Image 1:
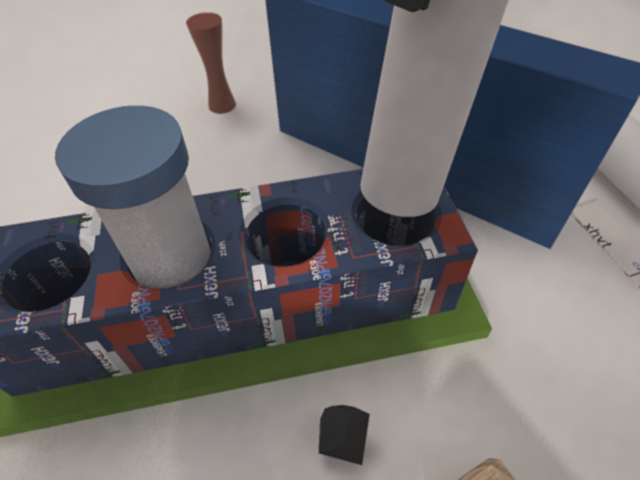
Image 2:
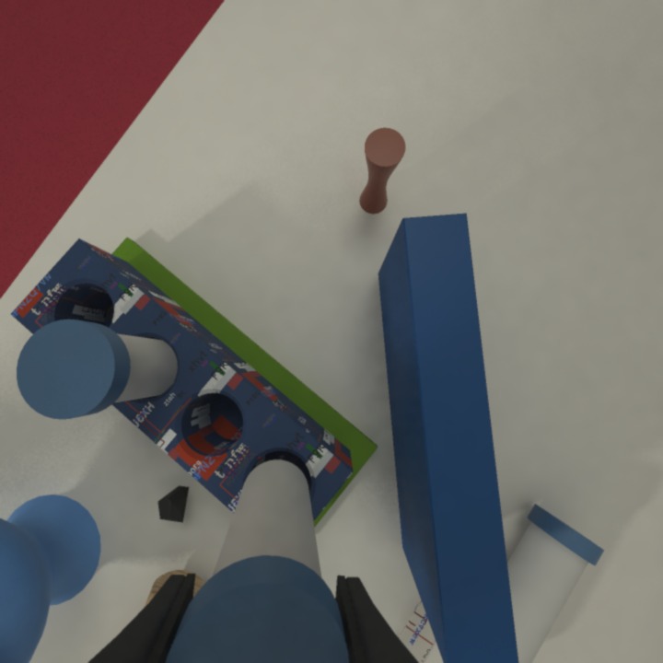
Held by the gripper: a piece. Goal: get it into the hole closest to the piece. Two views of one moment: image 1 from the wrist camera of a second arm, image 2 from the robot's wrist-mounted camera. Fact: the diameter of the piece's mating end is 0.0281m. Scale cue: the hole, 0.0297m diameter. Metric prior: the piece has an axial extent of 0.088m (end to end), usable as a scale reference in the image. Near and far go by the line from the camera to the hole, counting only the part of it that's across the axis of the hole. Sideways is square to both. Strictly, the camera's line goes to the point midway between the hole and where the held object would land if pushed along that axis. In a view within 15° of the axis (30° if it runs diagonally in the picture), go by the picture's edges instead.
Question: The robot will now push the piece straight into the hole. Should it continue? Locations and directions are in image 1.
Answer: Not yet. Tilt the piece's rear end 4.9 deg left and 6.4 deg towards the camera, pivoting on its leading end. Then slide it straight in.
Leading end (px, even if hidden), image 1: (399, 191)
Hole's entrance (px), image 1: (396, 211)
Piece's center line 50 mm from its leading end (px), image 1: (435, 56)
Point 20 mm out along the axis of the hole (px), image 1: (402, 171)
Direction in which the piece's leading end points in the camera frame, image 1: [-0.08, 0.69, 0.71]
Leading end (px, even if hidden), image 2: (275, 492)
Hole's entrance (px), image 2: (279, 484)
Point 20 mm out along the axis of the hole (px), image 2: (270, 502)
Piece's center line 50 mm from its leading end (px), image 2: (269, 559)
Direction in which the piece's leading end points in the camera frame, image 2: [-0.12, 0.07, 0.99]
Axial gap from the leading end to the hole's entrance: 10.1 mm
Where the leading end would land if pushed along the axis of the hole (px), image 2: (279, 484)
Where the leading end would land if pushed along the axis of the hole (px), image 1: (396, 210)
